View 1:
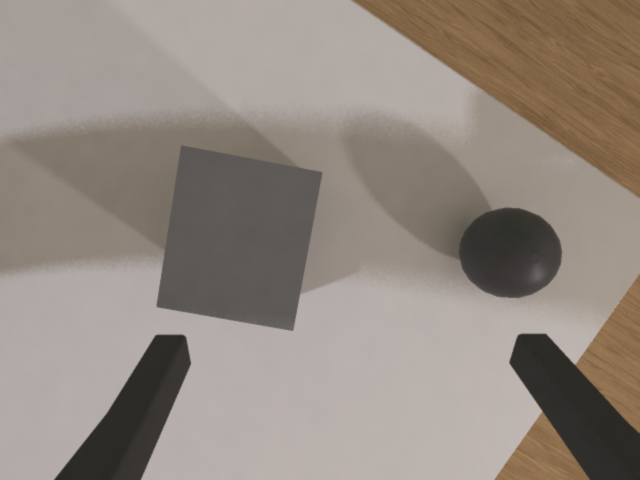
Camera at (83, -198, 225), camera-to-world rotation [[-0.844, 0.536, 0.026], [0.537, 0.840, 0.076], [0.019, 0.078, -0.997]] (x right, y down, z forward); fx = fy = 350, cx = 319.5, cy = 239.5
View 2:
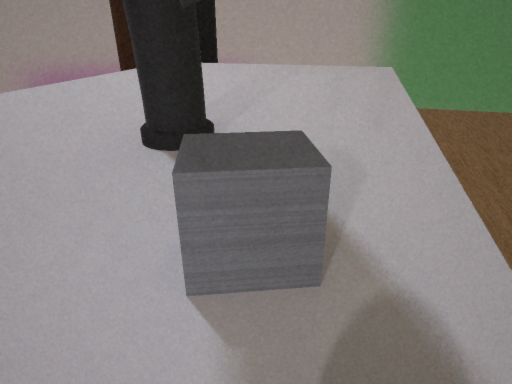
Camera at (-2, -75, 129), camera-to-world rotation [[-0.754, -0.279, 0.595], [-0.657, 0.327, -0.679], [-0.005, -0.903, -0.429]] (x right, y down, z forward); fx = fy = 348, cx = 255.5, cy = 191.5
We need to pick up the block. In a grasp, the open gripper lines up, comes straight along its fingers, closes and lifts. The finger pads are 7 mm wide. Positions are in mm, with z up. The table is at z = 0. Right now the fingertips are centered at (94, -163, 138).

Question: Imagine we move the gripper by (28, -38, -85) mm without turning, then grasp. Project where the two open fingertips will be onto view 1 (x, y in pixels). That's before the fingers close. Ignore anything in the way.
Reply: (159, 249) and (328, 249)

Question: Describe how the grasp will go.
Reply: It's held firmly, and lifts cleanly.

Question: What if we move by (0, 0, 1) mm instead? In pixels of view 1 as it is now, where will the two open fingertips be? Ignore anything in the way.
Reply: (188, 351) and (514, 350)

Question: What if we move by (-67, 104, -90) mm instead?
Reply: (466, 376) and (621, 375)
